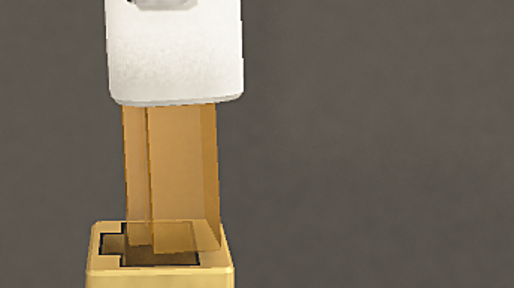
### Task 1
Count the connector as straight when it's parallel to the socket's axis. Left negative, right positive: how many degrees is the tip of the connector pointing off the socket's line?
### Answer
2°
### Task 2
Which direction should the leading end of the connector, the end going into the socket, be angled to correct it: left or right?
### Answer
left
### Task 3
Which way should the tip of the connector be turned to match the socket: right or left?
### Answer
Left
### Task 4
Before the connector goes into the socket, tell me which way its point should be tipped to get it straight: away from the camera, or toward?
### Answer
Away
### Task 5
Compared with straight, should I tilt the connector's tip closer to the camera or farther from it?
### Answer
Farther from the camera.
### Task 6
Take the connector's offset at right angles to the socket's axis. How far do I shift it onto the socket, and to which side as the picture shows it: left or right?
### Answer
2.4 mm to the left
